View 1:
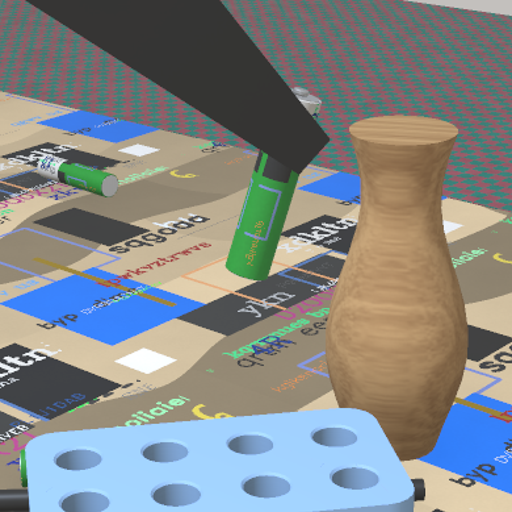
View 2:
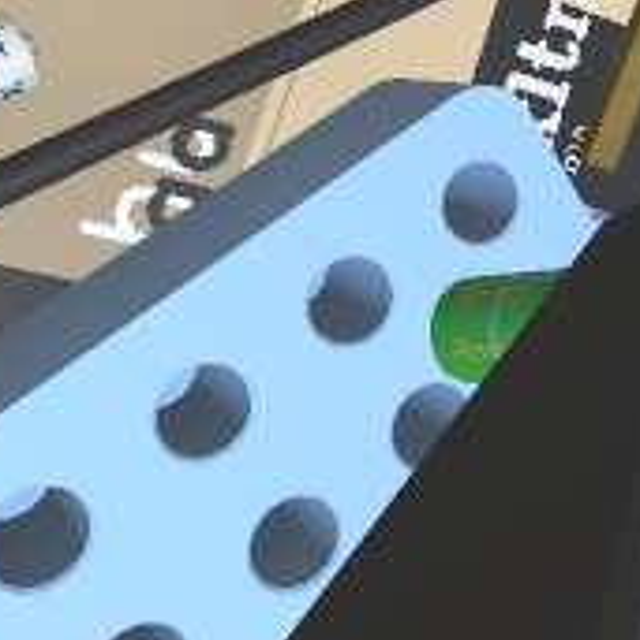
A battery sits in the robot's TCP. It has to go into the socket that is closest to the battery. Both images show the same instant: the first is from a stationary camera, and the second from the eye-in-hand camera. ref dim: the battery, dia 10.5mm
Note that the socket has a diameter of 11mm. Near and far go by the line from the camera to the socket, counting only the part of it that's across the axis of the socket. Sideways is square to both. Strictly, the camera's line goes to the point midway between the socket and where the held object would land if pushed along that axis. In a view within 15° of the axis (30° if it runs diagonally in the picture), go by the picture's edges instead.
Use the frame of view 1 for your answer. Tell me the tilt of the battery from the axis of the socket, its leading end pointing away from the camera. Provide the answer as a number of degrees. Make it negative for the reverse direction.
-4

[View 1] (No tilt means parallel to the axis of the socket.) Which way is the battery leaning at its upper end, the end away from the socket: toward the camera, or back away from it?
Back away from it

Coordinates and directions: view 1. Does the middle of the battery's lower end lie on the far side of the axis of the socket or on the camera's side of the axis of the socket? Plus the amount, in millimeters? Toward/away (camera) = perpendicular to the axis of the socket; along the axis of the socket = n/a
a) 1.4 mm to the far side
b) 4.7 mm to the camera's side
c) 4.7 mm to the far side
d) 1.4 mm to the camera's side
c

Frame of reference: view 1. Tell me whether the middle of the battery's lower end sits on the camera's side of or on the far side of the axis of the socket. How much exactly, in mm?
far side, 4.7 mm
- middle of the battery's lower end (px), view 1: (246, 272)
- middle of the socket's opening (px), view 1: (250, 442)
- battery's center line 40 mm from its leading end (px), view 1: (294, 111)
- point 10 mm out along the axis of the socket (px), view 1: (250, 406)
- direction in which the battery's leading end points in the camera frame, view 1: [-0.27, 0.91, 0.32]
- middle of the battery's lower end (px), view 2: (470, 329)
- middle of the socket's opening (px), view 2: (352, 300)
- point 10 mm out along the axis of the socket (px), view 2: (380, 313)
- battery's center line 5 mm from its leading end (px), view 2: (500, 327)
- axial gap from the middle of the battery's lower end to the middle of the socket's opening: 42.8 mm
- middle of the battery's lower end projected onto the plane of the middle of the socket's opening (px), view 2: (333, 270)
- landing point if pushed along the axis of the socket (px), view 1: (247, 434)

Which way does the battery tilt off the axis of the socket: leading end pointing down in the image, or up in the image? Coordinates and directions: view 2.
down

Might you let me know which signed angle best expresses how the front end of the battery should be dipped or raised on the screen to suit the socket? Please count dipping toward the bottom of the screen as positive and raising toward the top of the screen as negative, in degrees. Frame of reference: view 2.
-15°
